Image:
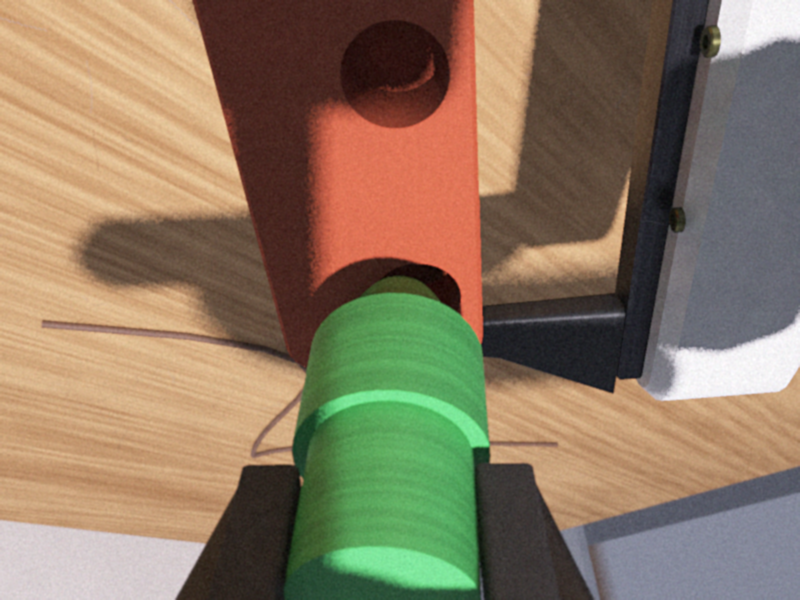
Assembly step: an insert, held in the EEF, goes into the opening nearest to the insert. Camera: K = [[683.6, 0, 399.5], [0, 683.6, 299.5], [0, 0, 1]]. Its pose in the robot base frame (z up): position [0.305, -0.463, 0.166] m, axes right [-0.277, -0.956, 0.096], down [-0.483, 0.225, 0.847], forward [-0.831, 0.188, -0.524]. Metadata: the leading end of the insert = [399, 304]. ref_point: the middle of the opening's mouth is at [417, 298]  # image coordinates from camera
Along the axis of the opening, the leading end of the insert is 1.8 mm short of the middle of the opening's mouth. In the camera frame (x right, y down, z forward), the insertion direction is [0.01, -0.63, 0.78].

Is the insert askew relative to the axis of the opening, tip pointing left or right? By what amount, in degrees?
1.8 deg right
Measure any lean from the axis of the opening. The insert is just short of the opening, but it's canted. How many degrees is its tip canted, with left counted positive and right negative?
-1.8°
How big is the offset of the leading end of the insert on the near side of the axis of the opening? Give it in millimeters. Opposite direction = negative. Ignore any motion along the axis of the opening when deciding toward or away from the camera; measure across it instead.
+0.1
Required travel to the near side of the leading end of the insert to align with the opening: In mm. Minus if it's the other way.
-0.1
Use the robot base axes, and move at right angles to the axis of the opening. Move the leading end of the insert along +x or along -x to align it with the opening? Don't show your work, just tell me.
-x
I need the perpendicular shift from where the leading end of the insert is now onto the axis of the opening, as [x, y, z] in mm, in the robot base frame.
[-1.0, -3.2, 0.4]
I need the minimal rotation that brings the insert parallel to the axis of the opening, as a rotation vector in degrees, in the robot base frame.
[2, 0, -1]
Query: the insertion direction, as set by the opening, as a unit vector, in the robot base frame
[-0.35, 0.00, -0.94]
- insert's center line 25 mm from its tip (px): [394, 402]
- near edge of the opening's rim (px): [417, 263]
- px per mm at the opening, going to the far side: 4.1
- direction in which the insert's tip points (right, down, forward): [0.04, -0.63, 0.78]
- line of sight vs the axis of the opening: 38.8 deg
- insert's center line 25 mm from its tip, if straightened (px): [398, 402]
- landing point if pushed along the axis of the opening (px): [399, 298]
